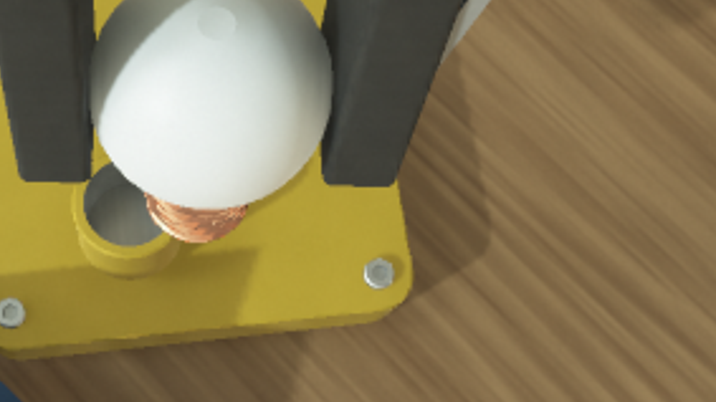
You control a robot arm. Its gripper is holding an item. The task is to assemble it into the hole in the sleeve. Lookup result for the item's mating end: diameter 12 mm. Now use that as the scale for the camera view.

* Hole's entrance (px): (128, 202)
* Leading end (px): (197, 195)
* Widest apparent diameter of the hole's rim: 92 px
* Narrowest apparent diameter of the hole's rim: 87 px
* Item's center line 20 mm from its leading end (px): (206, 116)
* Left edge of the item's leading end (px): (146, 195)
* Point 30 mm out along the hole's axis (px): (124, 128)
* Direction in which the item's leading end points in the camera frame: [0.00, 0.35, 0.94]
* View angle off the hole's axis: 16 degrees
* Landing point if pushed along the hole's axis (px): (188, 258)
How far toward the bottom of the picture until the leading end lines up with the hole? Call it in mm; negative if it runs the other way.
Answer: -8.2
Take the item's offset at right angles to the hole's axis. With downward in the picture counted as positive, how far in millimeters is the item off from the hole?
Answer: +8.2 mm
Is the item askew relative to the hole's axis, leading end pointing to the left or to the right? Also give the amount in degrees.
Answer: 0 degrees
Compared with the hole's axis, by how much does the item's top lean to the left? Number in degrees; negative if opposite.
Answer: 0
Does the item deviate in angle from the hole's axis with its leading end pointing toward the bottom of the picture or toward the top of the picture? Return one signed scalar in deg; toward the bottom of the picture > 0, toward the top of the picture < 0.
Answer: +6
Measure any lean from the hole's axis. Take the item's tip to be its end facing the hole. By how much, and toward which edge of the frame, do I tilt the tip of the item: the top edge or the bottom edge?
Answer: 6° toward the top edge
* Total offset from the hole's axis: 11.7 mm
